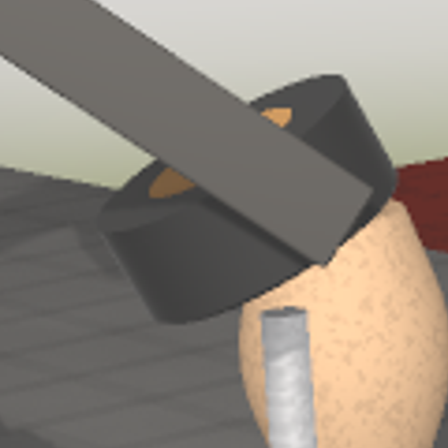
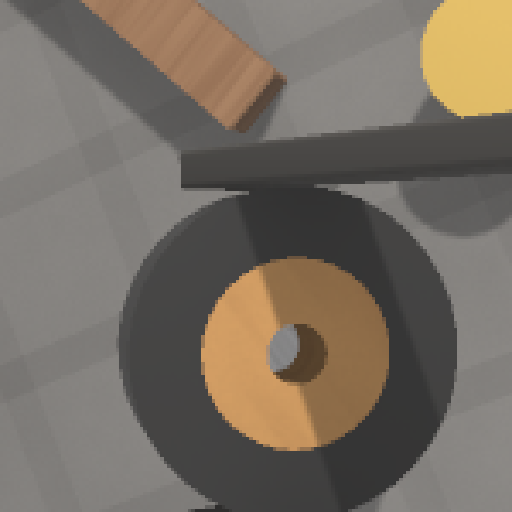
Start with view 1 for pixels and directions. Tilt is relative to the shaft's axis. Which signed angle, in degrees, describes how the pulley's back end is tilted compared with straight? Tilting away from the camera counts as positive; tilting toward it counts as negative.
-5°
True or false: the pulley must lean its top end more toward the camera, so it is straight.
False
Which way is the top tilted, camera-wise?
Toward the camera.
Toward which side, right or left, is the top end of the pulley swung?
left
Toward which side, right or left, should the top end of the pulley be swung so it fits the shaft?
right
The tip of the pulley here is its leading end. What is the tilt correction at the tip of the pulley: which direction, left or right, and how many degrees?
Left, 26°
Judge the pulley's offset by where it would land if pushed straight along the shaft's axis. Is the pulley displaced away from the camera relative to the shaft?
No
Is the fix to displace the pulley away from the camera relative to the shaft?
Yes
